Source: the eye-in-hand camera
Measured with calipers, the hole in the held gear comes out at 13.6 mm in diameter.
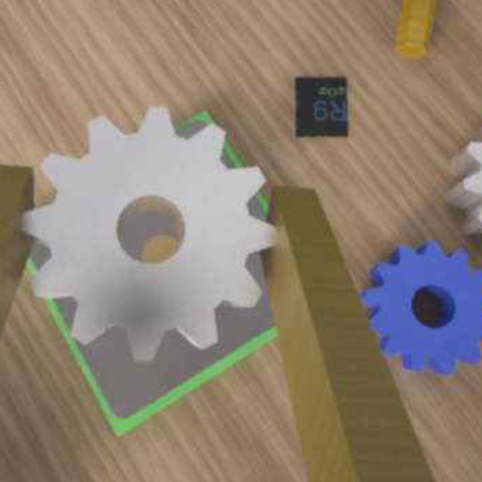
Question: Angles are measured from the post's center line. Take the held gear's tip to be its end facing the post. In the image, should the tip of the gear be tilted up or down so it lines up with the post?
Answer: down

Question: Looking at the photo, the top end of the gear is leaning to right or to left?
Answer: right
